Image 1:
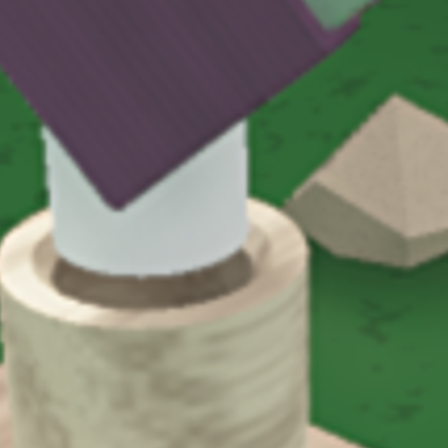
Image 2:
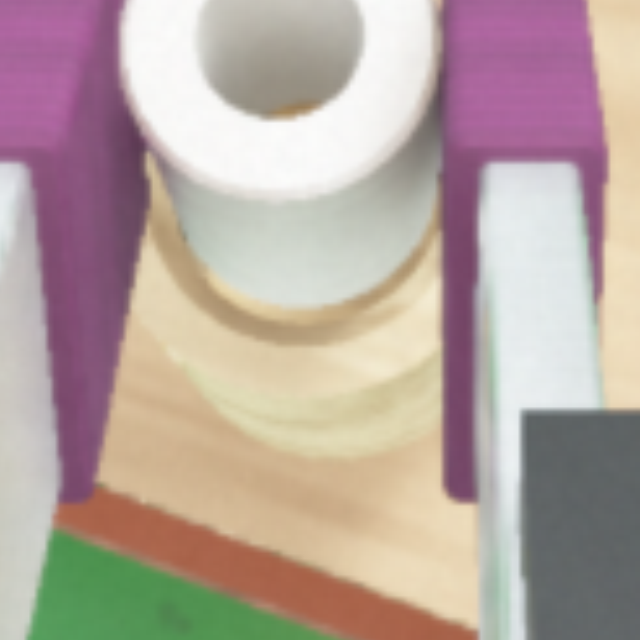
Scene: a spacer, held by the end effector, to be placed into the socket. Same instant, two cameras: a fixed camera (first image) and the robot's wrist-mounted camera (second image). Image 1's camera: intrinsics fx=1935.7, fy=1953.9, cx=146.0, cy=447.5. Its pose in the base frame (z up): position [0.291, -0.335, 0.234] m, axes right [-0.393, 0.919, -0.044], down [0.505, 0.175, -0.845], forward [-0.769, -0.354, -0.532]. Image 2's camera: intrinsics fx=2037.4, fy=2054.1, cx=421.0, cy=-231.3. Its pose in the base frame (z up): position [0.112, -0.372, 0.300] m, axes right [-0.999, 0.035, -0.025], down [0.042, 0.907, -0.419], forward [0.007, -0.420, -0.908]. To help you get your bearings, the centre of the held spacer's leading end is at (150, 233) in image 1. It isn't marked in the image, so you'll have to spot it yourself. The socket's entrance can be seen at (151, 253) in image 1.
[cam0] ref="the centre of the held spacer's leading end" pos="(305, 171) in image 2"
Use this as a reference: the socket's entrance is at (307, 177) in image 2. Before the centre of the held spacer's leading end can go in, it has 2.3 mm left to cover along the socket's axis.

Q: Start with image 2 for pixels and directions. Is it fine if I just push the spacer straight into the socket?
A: Yes. It's lined up and straight, so slide it straight in.

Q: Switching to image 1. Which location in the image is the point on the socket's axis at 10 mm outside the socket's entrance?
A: (147, 164)

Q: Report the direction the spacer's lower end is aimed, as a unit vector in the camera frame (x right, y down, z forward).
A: [0.06, 0.86, 0.50]

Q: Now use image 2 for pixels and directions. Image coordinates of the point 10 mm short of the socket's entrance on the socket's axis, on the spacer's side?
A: (297, 145)

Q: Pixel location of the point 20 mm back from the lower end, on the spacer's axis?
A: (290, 93)

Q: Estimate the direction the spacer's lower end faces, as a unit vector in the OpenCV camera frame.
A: [0.00, 0.44, 0.90]

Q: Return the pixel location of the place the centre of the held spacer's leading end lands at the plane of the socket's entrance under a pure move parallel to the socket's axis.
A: (307, 178)

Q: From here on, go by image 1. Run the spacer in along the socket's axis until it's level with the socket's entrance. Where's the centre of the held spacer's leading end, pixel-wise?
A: (151, 253)
